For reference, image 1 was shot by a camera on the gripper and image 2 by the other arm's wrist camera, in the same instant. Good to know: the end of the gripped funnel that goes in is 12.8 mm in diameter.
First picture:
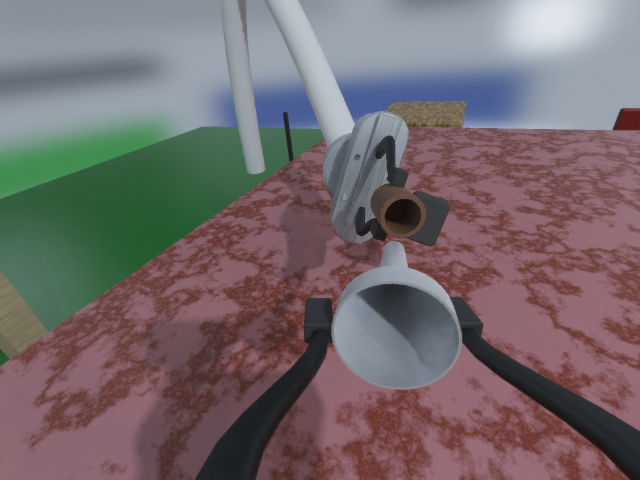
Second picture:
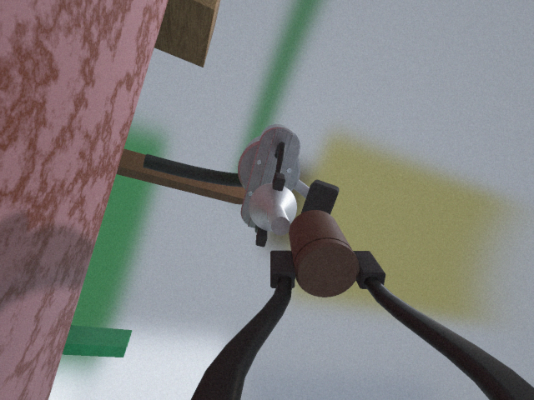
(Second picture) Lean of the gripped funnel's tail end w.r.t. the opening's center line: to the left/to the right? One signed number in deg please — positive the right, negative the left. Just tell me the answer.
-6
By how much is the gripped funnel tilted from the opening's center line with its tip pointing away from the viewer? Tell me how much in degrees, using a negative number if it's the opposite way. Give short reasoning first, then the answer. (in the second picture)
Tip at x=280, y=226
50 mm back along its center line: x=273, y=210
If it were straight, that would be at x=277, y=195
The difference has a component of 12.7 px away from the viewer
At about 1.32 px/mm, that's 12.7 / 1.32 = 9.6 mm
Its tail end leans asin(9.6 / 50) = 11° that way, so its tip points toward the viewer
Answer: -11
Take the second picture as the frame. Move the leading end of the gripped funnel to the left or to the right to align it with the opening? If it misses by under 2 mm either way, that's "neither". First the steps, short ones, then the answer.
Tip at x=280, y=226, opening at x=313, y=232
Gap along the axis ≈ 11.6 mm
Pushed straight in, it lands at x=281, y=236
Its miss has a component of 31.7 px to the left
Scale that way ≈ 2.07 px/mm
Offset = 31.7 / 2.07 = 15.3 mm
Answer: Right
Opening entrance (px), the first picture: x=402, y=216
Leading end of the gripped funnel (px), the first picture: x=393, y=250
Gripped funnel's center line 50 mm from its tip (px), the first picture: x=393, y=302
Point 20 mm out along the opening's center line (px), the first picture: x=413, y=228
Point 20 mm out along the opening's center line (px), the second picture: x=307, y=216
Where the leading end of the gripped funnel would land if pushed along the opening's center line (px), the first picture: x=389, y=242
